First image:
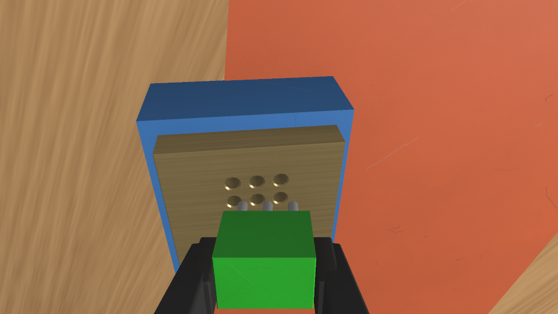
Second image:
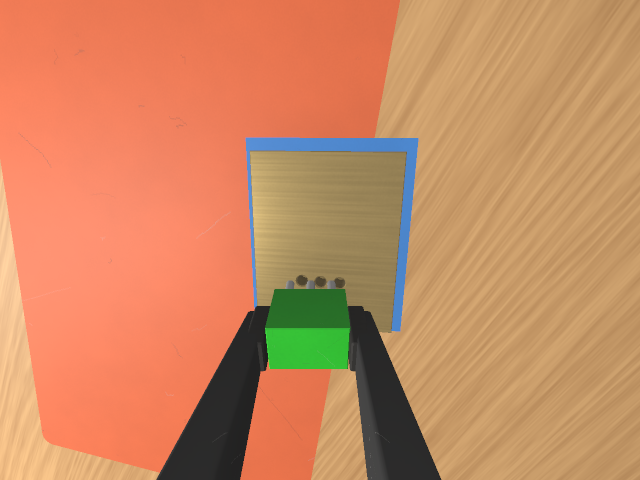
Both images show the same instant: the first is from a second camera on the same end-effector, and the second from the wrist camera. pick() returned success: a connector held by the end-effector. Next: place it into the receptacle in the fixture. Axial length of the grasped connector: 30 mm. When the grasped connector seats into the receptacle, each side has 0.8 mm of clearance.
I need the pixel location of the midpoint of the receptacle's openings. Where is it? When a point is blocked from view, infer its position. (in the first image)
(256, 191)

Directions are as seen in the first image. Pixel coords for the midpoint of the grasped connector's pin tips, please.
(267, 215)

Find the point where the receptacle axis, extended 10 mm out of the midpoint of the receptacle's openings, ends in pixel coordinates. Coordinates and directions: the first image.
(259, 212)

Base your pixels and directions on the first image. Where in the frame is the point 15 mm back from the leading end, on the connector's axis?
(266, 245)

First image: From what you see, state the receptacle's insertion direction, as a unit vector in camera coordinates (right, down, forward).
[-0.13, -0.58, 0.80]

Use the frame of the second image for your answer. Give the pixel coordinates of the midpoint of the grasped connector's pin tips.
(310, 292)

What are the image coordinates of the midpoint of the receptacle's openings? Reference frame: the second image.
(320, 290)

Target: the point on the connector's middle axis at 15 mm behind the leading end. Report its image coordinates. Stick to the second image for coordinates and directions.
(309, 317)

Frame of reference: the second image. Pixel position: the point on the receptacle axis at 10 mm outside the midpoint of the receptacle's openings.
(317, 301)

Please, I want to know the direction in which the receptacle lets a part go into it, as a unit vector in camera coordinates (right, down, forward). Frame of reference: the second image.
[0.13, -0.25, 0.96]

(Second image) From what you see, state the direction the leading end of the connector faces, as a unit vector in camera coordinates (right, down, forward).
[0.00, -0.43, 0.90]

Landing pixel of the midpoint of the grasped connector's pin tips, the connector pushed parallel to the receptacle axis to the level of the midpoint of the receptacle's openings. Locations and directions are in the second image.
(314, 283)

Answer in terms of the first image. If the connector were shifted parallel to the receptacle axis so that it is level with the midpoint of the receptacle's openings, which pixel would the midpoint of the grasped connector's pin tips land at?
(265, 197)

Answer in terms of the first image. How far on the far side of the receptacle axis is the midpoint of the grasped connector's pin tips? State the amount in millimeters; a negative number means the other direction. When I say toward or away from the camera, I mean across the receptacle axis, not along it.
3.4

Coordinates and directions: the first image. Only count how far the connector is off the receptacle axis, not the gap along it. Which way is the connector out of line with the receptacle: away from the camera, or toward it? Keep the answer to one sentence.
It is out of line away from the camera.

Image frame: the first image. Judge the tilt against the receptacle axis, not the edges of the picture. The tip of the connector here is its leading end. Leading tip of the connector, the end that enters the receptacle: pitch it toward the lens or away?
Toward the lens

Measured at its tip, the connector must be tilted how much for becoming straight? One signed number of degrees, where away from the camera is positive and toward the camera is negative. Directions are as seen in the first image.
-11°

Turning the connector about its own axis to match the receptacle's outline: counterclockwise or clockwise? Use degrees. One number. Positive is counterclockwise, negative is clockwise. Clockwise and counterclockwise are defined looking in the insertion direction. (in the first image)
0

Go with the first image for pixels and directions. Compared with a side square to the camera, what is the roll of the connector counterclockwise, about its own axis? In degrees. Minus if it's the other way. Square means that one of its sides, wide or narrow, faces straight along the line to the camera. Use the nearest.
3

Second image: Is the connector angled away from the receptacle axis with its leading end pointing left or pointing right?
Left

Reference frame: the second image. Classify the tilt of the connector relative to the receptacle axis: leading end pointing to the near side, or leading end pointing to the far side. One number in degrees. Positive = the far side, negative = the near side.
-8
